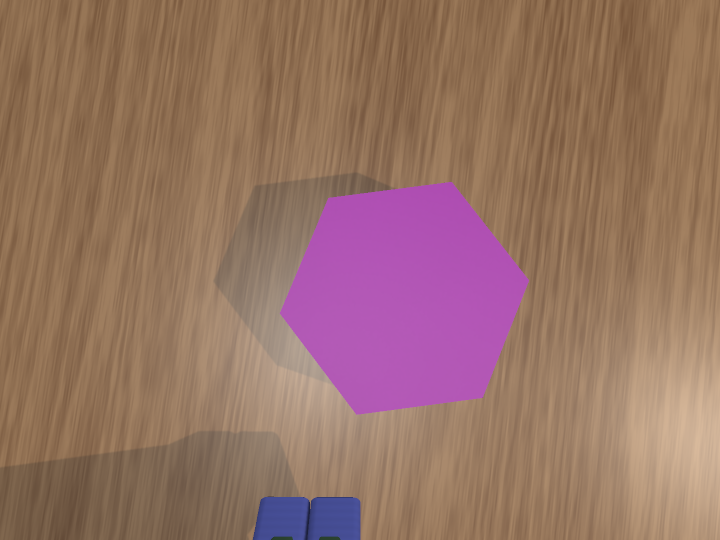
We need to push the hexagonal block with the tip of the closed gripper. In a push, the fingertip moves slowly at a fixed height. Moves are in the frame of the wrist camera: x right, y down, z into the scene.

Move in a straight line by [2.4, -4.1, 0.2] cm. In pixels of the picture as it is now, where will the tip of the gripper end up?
[418, 338]

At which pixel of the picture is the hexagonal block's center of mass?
[399, 297]

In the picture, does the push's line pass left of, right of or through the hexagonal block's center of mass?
Right of it

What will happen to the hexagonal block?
It slides, and turns counterclockwise by about 10° (seen from above).
